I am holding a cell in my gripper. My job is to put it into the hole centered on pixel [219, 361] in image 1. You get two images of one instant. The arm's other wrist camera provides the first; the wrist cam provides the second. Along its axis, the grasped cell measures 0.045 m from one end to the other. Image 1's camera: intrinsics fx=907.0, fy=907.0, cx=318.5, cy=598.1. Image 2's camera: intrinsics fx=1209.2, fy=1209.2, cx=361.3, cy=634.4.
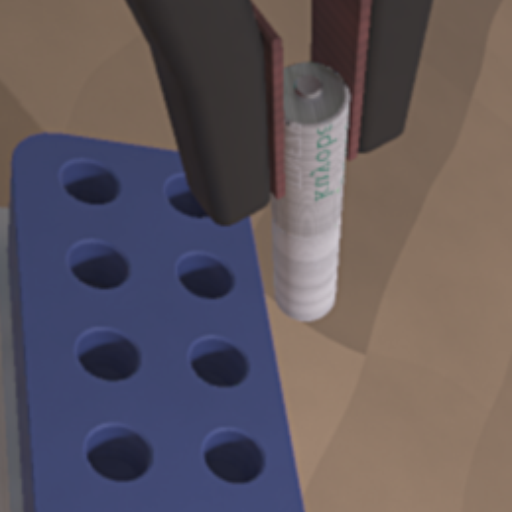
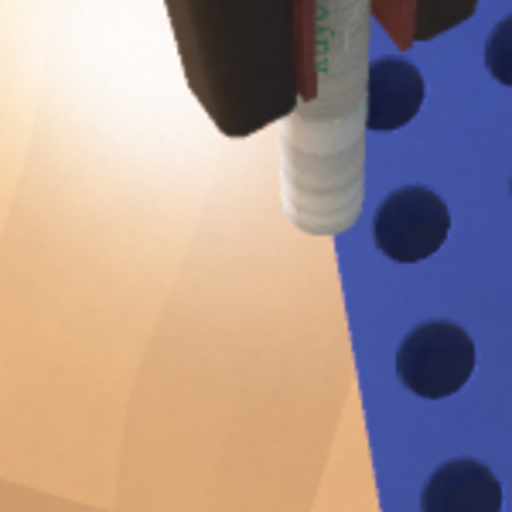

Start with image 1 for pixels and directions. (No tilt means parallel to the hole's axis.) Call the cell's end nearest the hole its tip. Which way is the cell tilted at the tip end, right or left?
Right
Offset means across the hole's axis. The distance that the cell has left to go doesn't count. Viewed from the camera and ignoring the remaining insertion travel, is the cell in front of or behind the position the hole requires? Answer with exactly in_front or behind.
in_front
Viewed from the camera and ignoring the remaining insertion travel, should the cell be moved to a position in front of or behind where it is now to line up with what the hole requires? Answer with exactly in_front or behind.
behind
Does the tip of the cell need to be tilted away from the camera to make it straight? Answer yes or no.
no
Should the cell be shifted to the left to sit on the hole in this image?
Yes
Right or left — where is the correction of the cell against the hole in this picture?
Left
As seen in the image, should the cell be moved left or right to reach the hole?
Left
